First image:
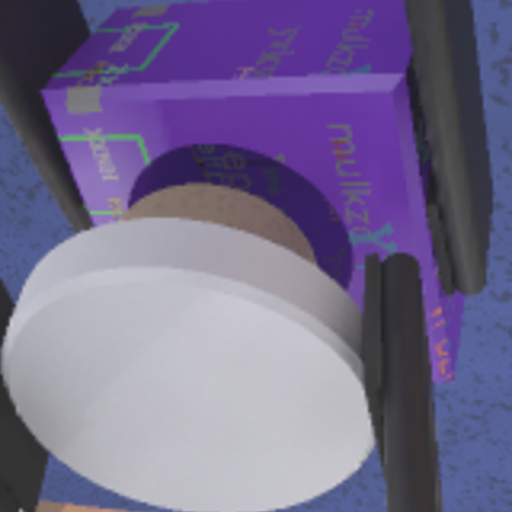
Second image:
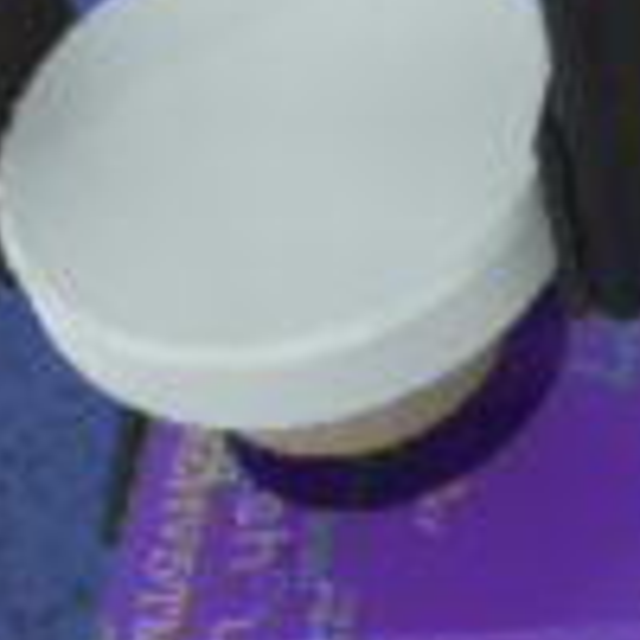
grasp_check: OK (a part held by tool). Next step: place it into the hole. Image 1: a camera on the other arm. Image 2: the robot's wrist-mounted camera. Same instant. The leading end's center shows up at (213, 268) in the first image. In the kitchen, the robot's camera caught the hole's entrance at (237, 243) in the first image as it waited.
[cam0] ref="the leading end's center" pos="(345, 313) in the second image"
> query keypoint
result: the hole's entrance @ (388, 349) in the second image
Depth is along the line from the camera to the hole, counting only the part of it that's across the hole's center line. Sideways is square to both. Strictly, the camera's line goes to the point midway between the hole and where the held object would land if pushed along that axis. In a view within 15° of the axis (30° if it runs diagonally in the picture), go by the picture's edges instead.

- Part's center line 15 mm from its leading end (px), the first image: (196, 356)
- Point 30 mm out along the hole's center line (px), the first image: (162, 422)
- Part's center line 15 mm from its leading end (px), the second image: (301, 192)
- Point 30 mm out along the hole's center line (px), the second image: (237, 95)
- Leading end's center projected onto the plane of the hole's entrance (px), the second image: (368, 350)
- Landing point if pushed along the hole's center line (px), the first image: (224, 243)
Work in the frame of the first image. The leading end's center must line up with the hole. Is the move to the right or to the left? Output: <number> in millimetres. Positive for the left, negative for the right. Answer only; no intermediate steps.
-1.6
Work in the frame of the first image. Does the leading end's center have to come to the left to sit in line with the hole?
No
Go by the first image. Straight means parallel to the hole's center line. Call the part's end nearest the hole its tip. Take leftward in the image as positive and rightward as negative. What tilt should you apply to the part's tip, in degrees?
-9°
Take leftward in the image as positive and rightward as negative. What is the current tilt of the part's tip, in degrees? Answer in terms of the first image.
9°
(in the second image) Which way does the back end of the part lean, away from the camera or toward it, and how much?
Toward the camera, 7 degrees.
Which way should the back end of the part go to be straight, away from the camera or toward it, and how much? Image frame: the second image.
Away from the camera, 7 degrees.
